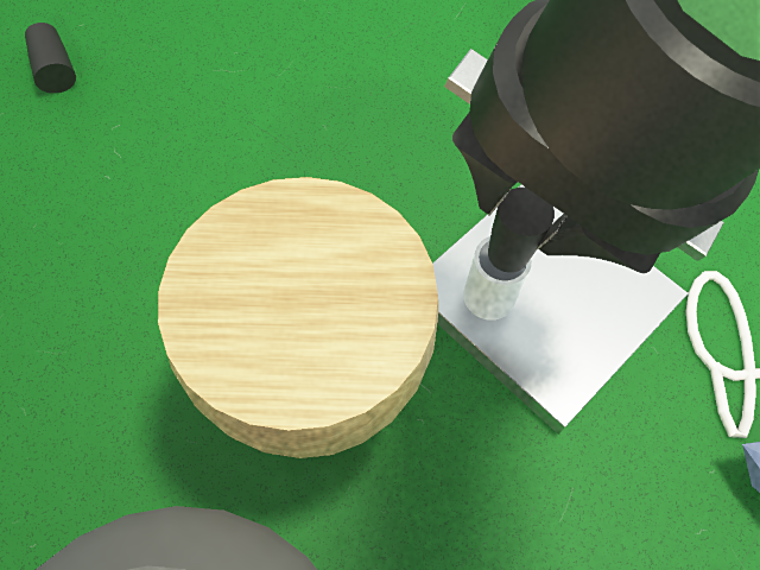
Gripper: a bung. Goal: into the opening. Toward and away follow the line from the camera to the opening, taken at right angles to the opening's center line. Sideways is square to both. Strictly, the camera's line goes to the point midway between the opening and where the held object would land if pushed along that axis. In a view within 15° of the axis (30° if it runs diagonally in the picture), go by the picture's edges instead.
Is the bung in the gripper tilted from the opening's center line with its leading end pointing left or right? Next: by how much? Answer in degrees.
Left, 1 deg
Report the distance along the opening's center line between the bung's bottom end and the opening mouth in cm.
0.59 cm
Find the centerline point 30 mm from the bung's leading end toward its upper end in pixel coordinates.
(523, 217)
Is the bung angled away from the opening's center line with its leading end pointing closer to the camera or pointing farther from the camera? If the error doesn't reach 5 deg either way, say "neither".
neither
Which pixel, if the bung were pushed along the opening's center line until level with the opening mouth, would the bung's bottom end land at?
(506, 260)
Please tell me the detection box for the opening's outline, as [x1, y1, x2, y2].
[478, 238, 527, 280]
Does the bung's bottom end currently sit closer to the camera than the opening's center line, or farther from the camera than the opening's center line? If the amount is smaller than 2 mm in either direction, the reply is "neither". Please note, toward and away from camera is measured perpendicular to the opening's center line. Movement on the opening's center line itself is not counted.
neither
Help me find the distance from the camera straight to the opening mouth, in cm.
32.3 cm
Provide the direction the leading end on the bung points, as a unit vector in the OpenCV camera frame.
[-0.04, 0.43, 0.90]
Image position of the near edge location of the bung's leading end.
(502, 271)
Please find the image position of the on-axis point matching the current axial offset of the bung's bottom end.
(505, 252)
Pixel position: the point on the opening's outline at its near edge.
(495, 279)
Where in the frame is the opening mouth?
(503, 259)
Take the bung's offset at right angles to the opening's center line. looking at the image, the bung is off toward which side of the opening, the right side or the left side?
the right side
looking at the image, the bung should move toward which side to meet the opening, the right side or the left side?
the left side
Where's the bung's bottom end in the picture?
(508, 254)
